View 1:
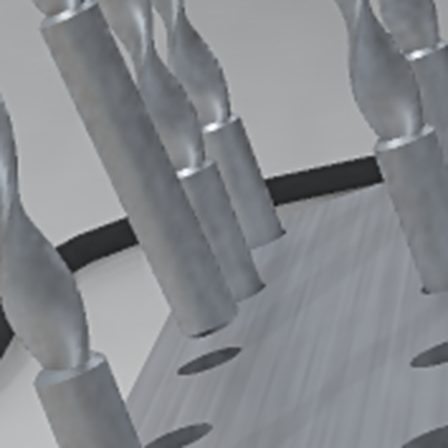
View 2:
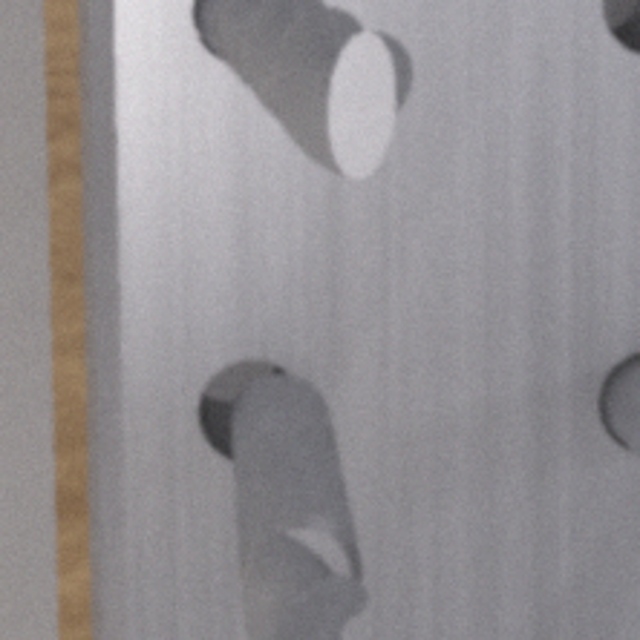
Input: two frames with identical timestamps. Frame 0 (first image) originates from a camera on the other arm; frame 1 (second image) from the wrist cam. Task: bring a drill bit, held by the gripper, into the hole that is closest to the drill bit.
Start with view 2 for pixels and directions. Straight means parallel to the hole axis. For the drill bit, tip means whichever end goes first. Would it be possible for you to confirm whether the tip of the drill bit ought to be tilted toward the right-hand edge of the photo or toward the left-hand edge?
It ought to be tilted toward the left-hand edge.

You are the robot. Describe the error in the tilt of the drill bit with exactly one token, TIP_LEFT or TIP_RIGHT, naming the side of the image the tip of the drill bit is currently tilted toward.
TIP_RIGHT

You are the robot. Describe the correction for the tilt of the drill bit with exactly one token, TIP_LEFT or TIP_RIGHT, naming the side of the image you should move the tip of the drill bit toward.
TIP_LEFT

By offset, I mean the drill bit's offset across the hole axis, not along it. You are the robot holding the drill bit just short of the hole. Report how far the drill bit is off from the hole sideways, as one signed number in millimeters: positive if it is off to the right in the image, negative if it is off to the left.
+2 mm
